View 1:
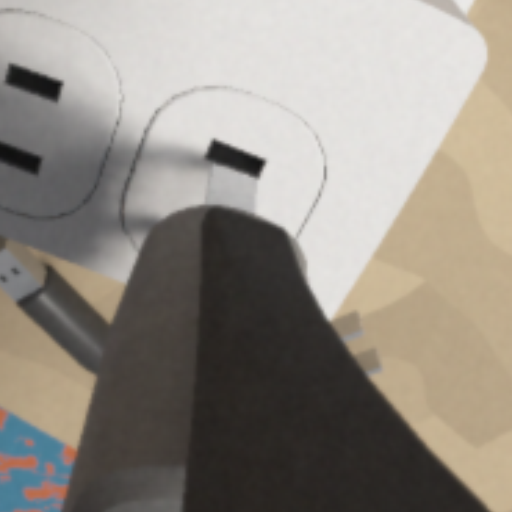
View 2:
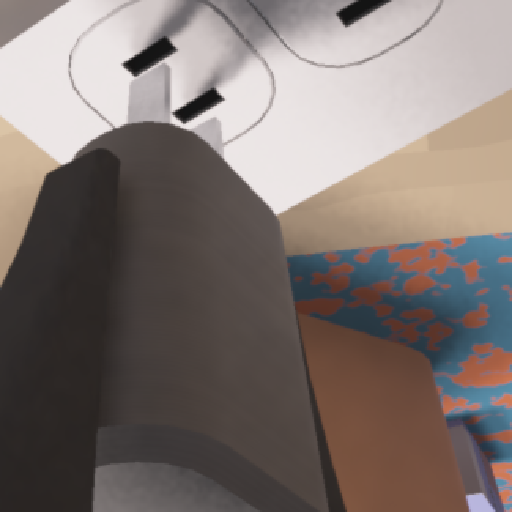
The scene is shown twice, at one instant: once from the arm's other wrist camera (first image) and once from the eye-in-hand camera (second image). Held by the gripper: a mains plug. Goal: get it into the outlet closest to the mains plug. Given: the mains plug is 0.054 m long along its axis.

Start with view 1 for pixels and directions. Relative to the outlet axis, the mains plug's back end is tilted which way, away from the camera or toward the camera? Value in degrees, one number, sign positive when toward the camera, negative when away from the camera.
-4

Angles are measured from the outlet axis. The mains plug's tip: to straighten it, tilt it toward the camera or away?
Away, by 4°.

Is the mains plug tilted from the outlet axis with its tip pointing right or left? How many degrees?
left, 2°

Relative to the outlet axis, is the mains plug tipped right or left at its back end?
right
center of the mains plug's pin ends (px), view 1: (216, 210)
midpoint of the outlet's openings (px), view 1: (219, 195)
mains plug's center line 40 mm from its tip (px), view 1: (182, 451)
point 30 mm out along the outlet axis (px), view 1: (188, 334)
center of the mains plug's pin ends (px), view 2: (176, 100)
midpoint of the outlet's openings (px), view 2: (174, 82)
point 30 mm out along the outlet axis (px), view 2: (195, 250)
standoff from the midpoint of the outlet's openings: 4 mm
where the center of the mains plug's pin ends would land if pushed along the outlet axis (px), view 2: (174, 82)
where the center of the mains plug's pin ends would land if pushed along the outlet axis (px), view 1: (220, 195)
